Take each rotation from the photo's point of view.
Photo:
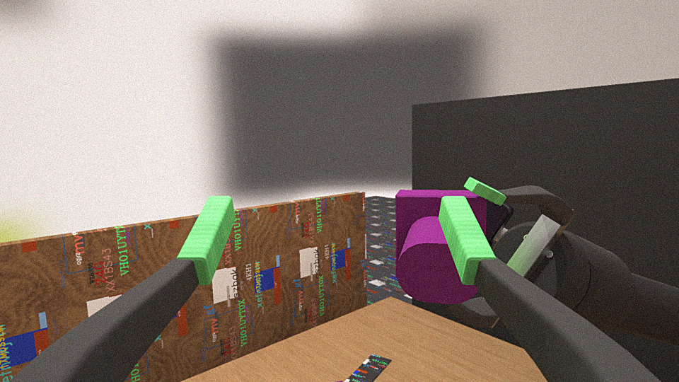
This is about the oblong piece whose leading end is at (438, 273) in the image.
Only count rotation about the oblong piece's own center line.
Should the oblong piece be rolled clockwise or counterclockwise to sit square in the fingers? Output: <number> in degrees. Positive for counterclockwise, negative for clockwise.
-30
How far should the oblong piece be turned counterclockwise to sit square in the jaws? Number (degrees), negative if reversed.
-30
